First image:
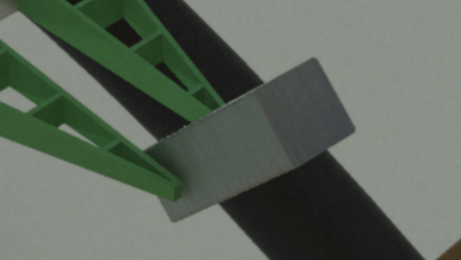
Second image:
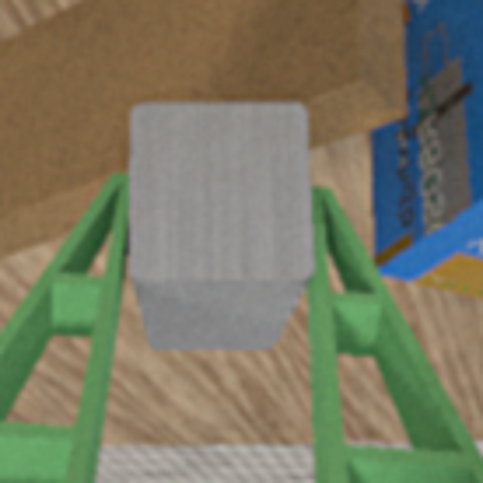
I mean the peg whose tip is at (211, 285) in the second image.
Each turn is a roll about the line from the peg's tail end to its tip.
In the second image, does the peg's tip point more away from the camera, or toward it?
away
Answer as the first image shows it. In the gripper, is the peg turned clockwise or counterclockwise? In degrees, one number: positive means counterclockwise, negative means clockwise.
-4
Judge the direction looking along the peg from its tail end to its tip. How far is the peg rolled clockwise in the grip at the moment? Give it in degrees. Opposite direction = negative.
-4
